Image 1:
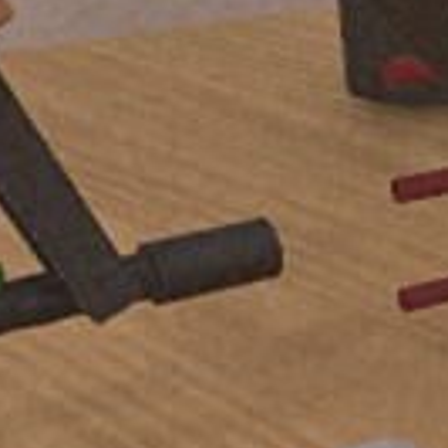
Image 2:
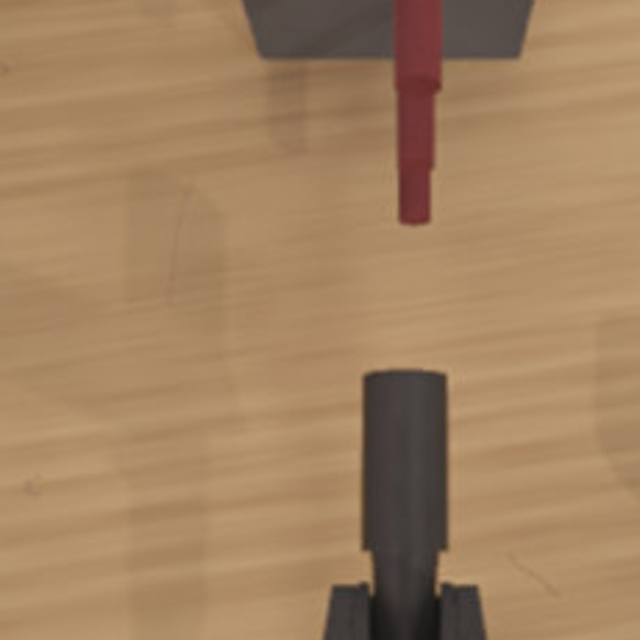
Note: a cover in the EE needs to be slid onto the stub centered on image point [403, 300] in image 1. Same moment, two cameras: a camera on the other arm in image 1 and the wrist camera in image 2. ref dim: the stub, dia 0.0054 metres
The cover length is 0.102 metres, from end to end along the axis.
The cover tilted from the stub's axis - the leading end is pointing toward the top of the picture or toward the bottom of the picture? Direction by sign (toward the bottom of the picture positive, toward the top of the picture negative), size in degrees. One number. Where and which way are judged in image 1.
-1
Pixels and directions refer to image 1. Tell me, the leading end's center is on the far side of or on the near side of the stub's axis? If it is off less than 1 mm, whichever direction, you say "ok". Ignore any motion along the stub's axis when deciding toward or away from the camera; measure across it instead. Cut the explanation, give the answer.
Near side
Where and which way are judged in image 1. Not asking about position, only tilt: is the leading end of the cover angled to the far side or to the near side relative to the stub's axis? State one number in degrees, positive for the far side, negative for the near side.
0
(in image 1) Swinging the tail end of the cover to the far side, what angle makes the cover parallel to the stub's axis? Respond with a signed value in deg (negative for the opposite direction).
0
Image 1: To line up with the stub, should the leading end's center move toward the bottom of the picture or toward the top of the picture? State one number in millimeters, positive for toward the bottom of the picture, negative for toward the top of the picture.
16.3
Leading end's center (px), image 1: [270, 247]
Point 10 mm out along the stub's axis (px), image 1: [360, 311]
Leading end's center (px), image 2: [405, 374]
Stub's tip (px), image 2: [414, 221]
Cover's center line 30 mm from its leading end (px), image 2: [405, 600]
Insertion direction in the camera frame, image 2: [0.00, -0.99, 0.16]
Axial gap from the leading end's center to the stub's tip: 27.2 mm
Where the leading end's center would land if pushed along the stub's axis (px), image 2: [404, 183]
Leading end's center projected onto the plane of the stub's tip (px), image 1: [395, 220]
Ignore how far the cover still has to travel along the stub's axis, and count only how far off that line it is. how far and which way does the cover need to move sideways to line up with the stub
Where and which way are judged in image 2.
1.4 mm right
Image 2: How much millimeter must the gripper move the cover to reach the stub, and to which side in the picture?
1.4 mm to the right
